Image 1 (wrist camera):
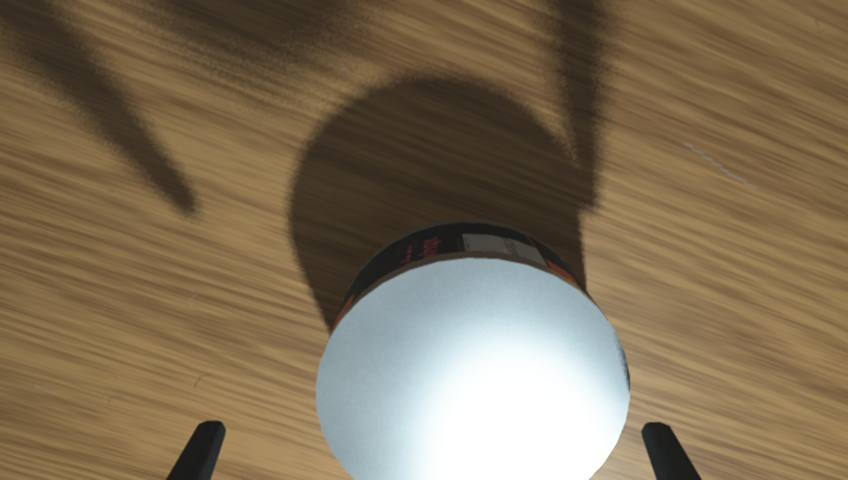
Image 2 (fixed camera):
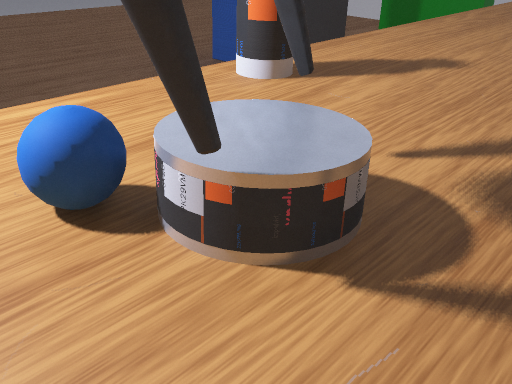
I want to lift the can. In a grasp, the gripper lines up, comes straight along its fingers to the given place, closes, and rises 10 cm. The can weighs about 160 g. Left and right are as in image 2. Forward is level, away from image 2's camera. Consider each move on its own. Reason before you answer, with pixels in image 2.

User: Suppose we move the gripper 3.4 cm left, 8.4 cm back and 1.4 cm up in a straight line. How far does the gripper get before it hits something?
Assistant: Path of the gripper's tip: (269, 104) to (144, 144)
Height above the table: 4.2 cm to 5.6 cm
Nothing is in the way.
Answer: All the way

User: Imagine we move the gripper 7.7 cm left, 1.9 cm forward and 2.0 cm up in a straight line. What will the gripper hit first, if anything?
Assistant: Path of the gripper's tip: (269, 104) to (87, 39)
Height above the table: 4.2 cm to 6.2 cm
Nothing is in the way.
Answer: Nothing

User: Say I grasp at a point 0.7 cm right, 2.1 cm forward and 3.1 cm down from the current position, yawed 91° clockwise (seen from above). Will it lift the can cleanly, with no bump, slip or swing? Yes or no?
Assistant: Open fingertips: (178, 136) and (396, 176)
Their height above the table: 1.2 cm
Way in: clear.
The fingers overlap it by 2.5 cm from their tips.
They meet a corner or a slope.
That's too steep for friction to hold.
Answer: No
